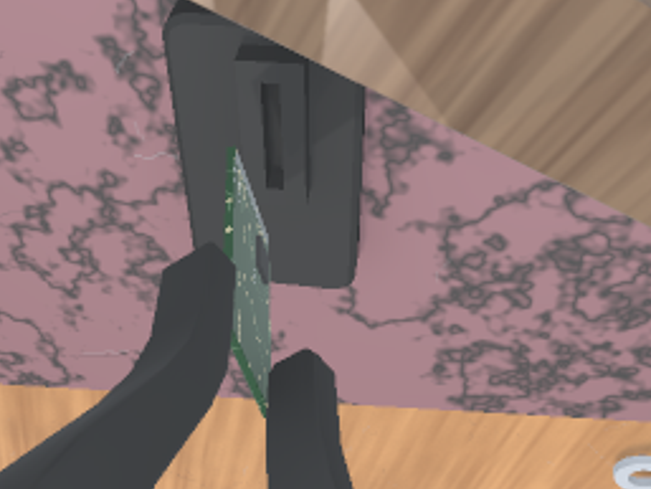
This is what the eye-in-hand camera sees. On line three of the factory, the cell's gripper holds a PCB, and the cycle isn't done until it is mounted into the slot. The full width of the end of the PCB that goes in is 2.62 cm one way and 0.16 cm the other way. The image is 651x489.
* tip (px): (248, 194)
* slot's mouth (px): (272, 139)
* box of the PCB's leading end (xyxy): [227, 145, 268, 239]
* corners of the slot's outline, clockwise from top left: (260, 82), (279, 83), (283, 189), (266, 188)
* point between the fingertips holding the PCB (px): (252, 317)
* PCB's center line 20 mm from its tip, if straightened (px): (228, 266)
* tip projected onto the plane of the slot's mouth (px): (261, 150)
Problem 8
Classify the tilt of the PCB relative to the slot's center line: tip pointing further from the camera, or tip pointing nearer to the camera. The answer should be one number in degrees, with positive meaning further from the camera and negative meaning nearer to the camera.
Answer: +3
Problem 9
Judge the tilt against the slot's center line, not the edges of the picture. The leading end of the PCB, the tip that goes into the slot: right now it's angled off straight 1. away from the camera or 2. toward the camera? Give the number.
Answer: 1
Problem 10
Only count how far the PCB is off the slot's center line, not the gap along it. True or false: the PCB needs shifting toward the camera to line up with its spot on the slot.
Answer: True
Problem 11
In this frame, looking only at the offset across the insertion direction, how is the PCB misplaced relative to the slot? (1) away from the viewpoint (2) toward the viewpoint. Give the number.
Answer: 1
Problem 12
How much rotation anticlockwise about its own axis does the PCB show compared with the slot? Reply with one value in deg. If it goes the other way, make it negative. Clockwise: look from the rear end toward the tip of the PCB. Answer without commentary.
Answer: +12
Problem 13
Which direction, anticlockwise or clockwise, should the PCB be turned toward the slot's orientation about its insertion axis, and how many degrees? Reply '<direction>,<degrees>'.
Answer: clockwise,12
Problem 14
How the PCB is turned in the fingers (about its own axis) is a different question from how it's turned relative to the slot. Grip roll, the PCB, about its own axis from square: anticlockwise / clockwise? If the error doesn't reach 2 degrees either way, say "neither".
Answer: clockwise
